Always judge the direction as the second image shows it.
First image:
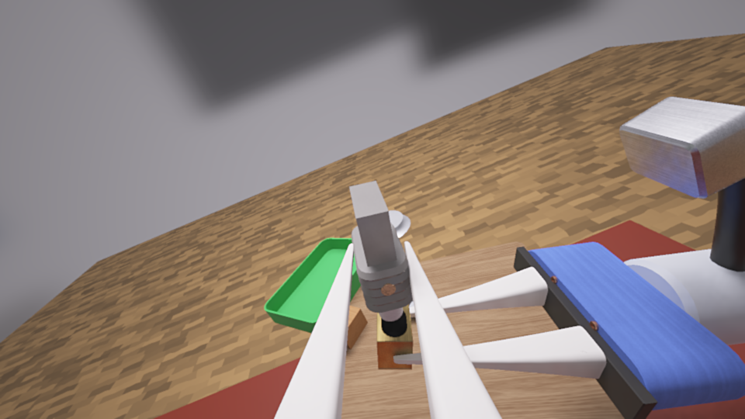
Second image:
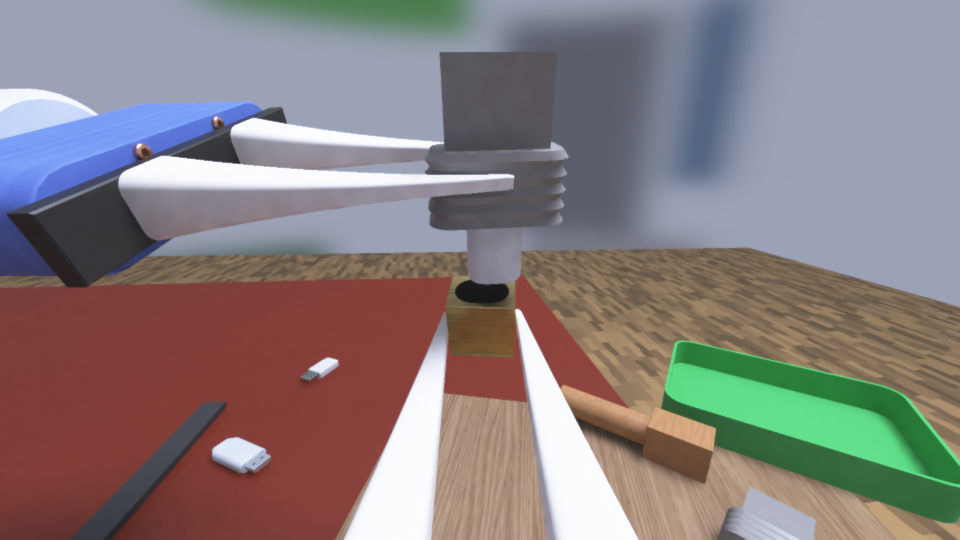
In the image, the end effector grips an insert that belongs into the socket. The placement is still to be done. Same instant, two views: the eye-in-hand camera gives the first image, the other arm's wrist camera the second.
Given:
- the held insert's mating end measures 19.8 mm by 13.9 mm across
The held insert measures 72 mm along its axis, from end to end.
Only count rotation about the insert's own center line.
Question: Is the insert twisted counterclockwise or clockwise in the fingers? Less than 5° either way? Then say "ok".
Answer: Counterclockwise
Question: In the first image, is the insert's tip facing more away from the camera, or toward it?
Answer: Away
